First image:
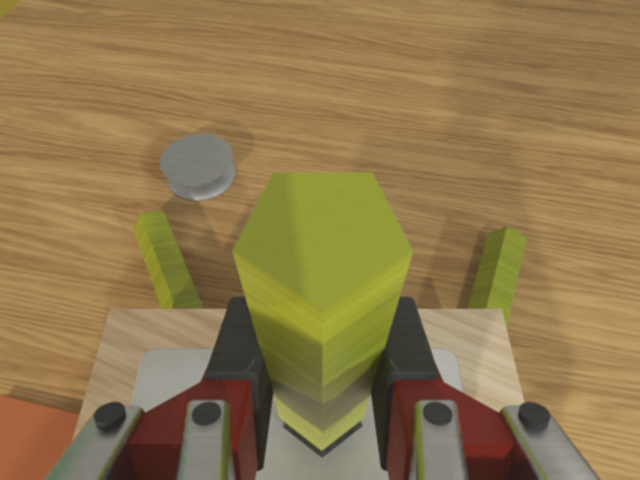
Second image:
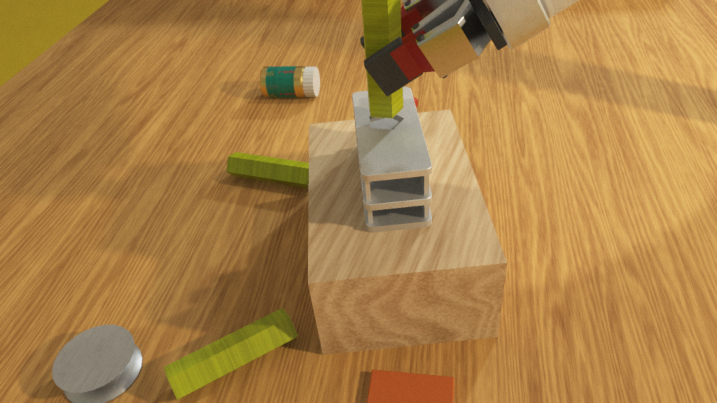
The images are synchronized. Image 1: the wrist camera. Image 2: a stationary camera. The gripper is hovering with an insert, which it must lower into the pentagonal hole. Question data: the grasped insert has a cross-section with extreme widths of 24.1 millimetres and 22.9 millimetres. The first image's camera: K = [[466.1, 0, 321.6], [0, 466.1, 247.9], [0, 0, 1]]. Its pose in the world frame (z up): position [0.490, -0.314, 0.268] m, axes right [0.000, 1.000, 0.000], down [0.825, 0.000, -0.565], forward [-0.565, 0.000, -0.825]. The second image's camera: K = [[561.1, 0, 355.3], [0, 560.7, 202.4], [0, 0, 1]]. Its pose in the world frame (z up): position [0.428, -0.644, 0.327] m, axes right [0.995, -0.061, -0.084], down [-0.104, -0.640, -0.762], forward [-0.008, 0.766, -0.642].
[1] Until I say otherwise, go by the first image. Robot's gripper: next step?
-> It's lined up and straight, so slide it straight in.
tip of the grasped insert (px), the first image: [321, 404]
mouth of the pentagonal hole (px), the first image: [322, 412]
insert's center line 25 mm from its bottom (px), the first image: [321, 375]
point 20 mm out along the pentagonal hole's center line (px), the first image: [322, 392]
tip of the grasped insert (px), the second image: [384, 109]
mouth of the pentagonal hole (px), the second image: [385, 120]
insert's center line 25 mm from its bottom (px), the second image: [383, 76]
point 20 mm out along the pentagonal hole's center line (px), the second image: [383, 94]
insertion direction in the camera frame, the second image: [0.08, 0.76, 0.64]
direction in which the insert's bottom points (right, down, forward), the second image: [0.08, 0.76, 0.64]
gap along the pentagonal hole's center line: 9 mm
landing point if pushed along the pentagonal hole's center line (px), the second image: [385, 120]
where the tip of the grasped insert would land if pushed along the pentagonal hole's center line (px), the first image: [321, 412]
